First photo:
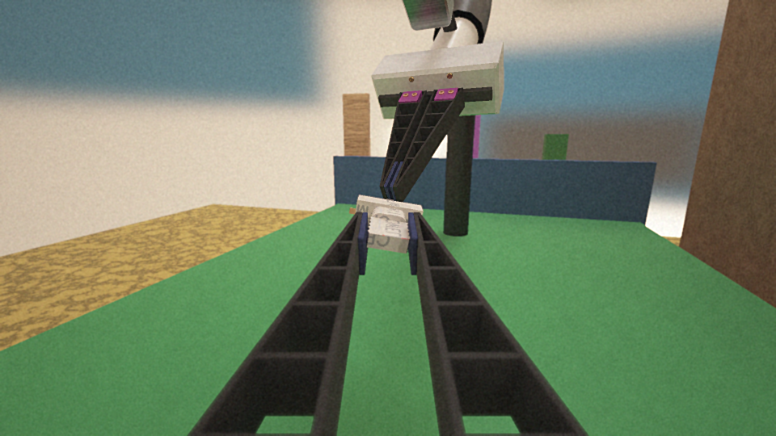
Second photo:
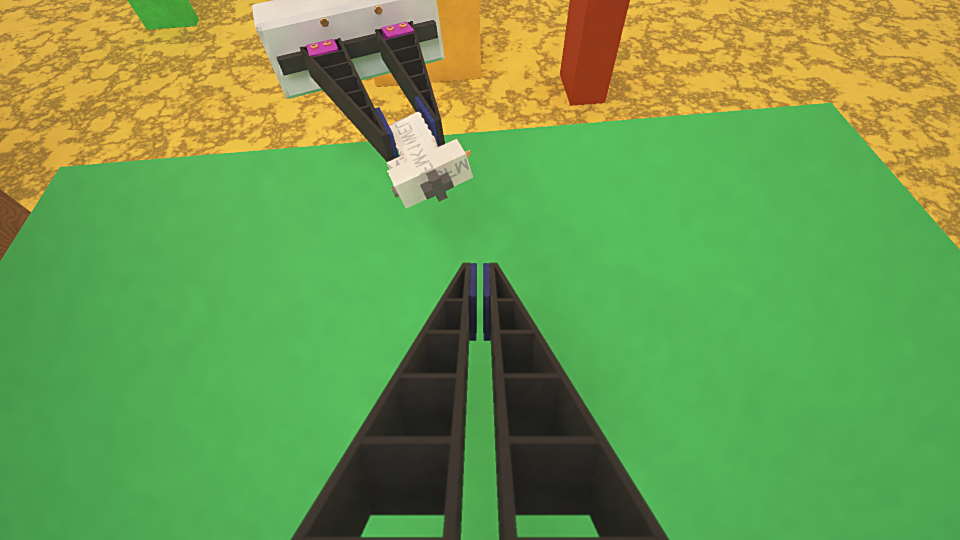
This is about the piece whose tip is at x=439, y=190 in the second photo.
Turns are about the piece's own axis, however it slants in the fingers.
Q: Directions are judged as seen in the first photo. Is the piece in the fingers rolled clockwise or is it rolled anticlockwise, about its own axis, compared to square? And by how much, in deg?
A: 10.0° clockwise
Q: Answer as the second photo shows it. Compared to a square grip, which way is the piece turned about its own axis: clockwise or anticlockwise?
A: anticlockwise
